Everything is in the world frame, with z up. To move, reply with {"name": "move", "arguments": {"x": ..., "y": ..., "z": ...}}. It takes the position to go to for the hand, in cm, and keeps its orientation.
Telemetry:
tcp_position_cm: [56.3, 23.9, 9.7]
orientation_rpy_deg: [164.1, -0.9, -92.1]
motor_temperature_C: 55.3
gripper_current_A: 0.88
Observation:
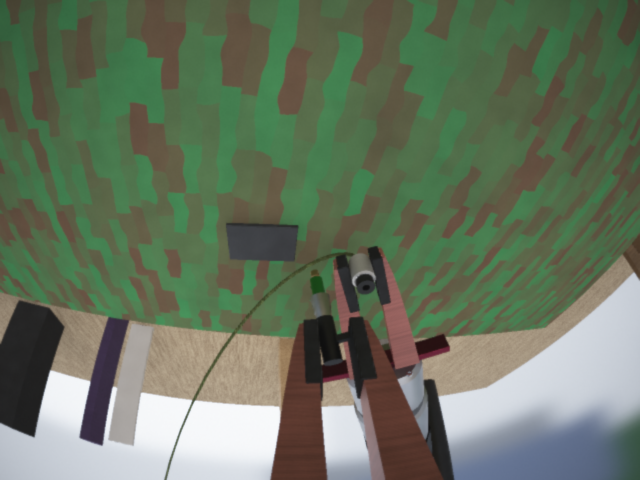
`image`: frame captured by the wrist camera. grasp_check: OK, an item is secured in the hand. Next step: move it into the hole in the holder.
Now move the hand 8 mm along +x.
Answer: {"name": "move", "arguments": {"x": 57.1, "y": 23.9, "z": 9.7}}
